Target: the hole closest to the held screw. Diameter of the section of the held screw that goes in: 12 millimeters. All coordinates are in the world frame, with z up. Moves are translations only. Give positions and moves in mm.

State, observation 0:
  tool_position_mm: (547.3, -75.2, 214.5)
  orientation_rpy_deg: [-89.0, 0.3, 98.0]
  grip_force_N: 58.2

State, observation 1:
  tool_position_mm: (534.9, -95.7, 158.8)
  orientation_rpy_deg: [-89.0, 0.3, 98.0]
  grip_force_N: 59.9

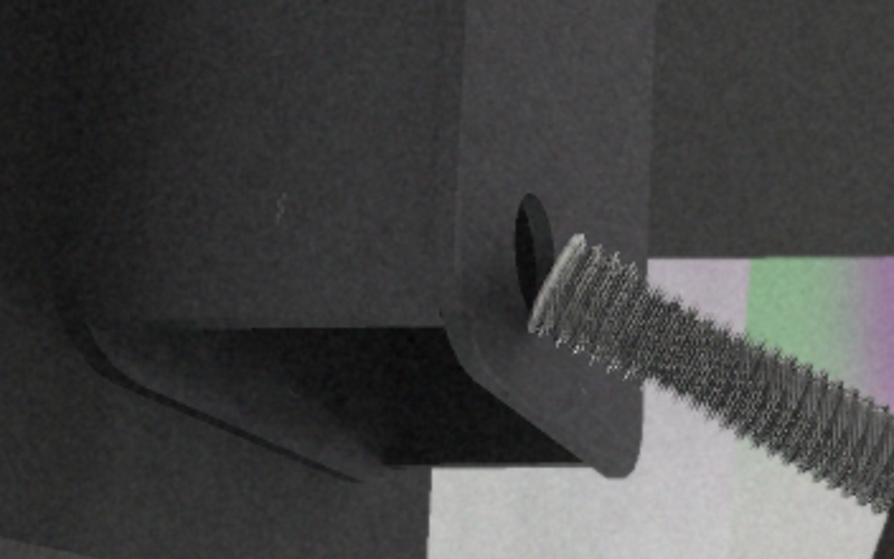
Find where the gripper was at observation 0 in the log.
(547.3, -75.2, 214.5)

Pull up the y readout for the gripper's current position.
-95.7

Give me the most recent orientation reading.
[-89.0, 0.3, 98.0]
